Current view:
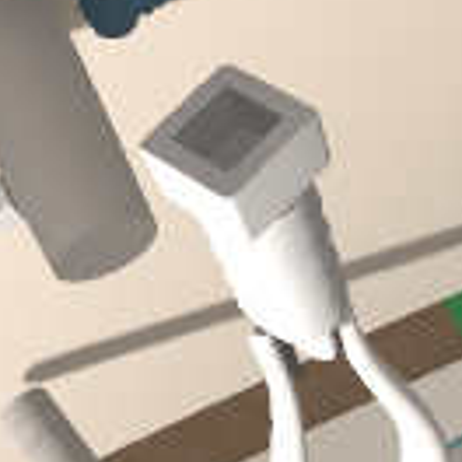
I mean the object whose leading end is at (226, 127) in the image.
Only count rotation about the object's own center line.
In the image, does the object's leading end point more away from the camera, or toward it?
toward
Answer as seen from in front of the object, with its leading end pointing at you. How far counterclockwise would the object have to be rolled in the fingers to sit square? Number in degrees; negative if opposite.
-18
